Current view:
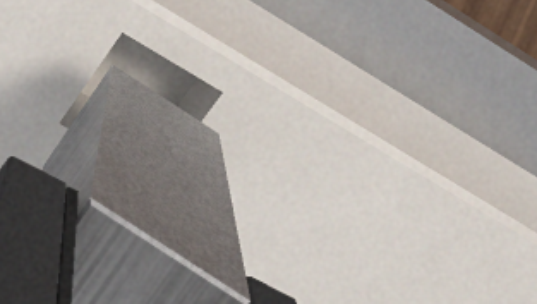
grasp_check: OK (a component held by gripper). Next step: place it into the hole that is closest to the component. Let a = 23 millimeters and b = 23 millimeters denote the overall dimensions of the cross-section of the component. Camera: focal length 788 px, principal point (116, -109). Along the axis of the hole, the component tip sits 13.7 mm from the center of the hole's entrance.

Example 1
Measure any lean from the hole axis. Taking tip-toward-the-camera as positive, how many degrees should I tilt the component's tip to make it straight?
8 degrees

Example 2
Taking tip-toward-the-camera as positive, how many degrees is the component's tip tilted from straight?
-8 degrees

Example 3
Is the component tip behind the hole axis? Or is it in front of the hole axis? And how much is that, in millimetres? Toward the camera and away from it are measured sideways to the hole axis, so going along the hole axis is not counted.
behind, 0.2 mm

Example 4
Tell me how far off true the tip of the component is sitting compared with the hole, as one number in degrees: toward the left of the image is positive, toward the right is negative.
-2°

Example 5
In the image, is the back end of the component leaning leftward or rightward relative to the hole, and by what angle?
Leftward, 2°

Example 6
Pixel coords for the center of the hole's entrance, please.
(140, 108)

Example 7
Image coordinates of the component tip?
(130, 148)

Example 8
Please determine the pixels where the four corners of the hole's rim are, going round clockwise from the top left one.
(122, 32), (223, 92), (157, 179), (58, 123)

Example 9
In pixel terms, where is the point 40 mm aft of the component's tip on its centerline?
(121, 280)

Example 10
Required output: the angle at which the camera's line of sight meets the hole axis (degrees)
30 degrees

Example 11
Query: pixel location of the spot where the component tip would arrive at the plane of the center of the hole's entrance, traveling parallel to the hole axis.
(131, 108)

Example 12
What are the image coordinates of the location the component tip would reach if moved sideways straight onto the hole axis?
(140, 147)
